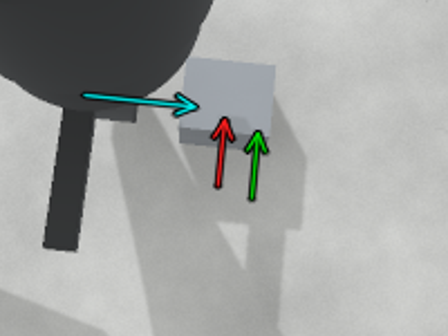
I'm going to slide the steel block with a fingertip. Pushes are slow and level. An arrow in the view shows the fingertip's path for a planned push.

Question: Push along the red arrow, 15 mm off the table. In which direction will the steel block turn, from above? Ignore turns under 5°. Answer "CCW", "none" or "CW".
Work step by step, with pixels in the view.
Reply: The push goes from (217, 185) to (224, 120).
In the view, it goes mostly up.
The center of mass is at (226, 105).
The push's line passes through the center of mass.
Pushing up, through the center of mass, slides it with almost no turn.
Answer: none
